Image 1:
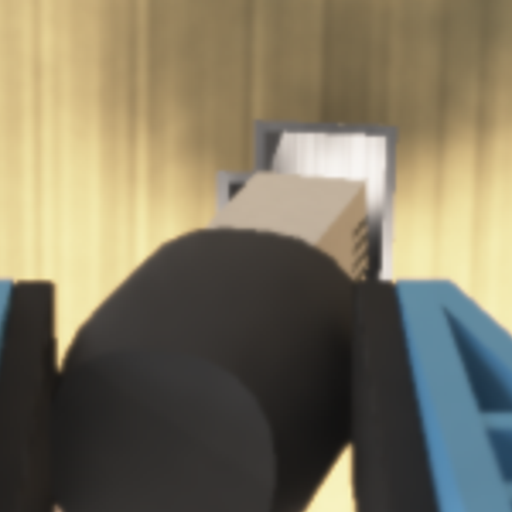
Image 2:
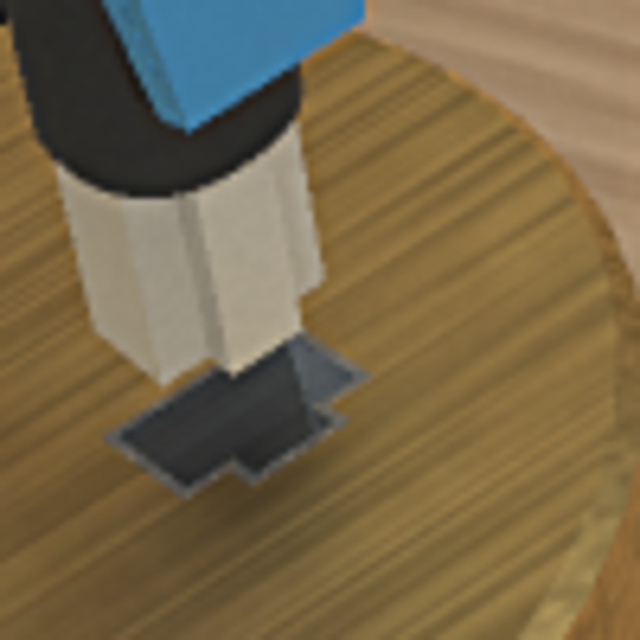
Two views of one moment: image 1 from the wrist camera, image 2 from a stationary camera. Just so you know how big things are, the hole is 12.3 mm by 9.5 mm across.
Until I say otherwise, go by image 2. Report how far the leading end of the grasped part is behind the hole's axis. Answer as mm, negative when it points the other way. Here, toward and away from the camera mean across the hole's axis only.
0.1

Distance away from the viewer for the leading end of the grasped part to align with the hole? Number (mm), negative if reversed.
-0.1

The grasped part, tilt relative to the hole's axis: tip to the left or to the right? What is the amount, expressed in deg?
left, 4°

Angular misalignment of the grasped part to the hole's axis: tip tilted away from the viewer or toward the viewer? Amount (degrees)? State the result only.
away, 7°

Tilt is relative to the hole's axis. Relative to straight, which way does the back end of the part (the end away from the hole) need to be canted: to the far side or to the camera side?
Far side
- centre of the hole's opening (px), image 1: (322, 231)
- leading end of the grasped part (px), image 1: (312, 269)
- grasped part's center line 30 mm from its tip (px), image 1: (174, 442)
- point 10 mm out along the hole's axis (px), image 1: (308, 280)
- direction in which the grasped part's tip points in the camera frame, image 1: [0.26, -0.33, 0.91]
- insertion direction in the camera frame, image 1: [0.12, -0.34, 0.93]
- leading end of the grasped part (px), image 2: (209, 308)
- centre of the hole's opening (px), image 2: (236, 407)
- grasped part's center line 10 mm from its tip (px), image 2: (182, 178)
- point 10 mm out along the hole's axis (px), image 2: (195, 272)
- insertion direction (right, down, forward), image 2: [0.29, 0.72, 0.63]
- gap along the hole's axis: 7.3 mm
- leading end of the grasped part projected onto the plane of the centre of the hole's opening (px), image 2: (239, 405)
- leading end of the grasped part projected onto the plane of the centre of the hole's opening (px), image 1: (322, 234)
